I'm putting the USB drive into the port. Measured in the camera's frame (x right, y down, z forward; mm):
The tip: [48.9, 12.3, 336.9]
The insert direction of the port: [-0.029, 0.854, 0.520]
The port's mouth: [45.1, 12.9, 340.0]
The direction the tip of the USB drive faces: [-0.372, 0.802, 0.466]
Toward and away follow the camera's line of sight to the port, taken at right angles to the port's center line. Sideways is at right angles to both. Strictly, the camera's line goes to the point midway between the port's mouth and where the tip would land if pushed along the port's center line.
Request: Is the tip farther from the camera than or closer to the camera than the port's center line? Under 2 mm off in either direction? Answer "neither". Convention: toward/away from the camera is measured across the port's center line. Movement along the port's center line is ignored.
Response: neither
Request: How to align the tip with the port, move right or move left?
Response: Left
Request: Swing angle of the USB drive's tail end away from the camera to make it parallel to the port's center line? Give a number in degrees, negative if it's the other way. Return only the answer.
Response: -5
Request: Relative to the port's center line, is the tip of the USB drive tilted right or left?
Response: Left
